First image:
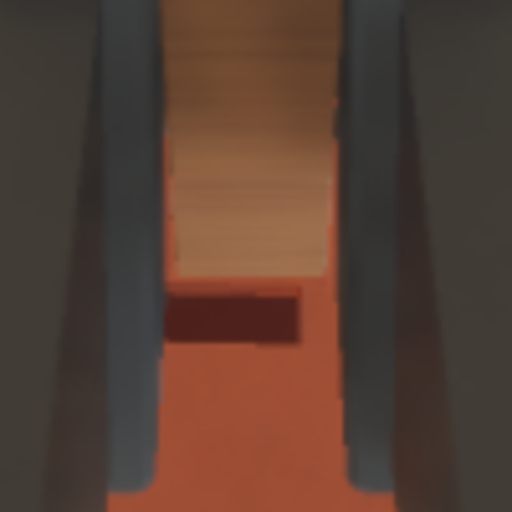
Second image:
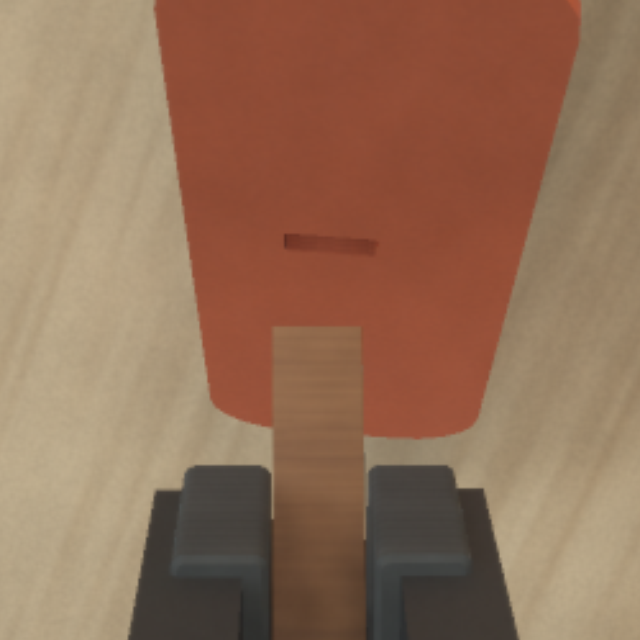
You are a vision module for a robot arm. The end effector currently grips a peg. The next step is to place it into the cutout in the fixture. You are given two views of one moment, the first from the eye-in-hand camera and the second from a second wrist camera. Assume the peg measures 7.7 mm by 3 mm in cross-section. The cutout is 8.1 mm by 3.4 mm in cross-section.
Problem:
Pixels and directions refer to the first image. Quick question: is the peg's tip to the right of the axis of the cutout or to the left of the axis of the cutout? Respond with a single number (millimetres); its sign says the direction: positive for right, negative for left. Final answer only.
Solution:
0.4
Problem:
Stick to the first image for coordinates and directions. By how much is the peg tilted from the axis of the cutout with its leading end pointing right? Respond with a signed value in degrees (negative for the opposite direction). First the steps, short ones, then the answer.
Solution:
Leading end at (251, 247)
20 mm back along its center line: (251, 89)
If it were straight, that would be at (288, 88)
The difference has a component of 36.3 px left
At about 21.83 px/mm, that's 36.3 / 21.83 = 1.7 mm
Its back end leans asin(1.7 / 20) = 5° that way, so its leading end points right
So: 5
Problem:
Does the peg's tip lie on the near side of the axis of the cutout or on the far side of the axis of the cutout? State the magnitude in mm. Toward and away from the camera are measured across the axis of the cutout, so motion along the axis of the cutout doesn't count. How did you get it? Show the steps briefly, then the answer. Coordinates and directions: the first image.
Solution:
The first image: leading end at (251, 247), cutout at (228, 313)
The second image: leading end at (317, 333), cutout at (330, 245)
Let g be the gap along the axis, d the offset away from the first image's camera, and s the offset to the right in the first image
s ≈ 0.4 mm
In the first image it looks 3.5 mm out along the axis: 0.35 g + 0.94 d = 3.5
In the second image it looks 7.6 mm out along the axis: 0.91 g + 0.41 d - 0.08 s = 7.6
Solving: g = 8.1 mm, d = 0.7 mm
So: 0.7 mm to the far side
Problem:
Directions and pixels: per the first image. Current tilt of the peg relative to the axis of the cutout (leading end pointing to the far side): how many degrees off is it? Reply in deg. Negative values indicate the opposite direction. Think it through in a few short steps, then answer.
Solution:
Leading end at (251, 247)
20 mm back along its center line: (251, 89)
If it were straight, that would be at (288, 88)
The difference has a component of 9.1 px to the near side
At about 19.89 px/mm, that's 9.1 / 19.89 = 0.5 mm
Its back end leans asin(0.5 / 20) = 1° that way, so its leading end points to the far side
So: 1
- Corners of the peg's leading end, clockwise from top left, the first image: (176, 220), (325, 220), (326, 275), (176, 275)
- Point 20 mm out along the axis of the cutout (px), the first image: (261, 168)
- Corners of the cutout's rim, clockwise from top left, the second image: (284, 233), (377, 240), (376, 256), (284, 250)
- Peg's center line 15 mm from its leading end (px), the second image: (318, 498)
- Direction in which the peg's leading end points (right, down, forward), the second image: [-0.01, -0.96, 0.30]
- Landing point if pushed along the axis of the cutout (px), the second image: (324, 247)
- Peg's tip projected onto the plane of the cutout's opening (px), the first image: (238, 302)
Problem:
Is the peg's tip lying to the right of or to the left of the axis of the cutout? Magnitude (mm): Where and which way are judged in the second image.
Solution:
0.5 mm left
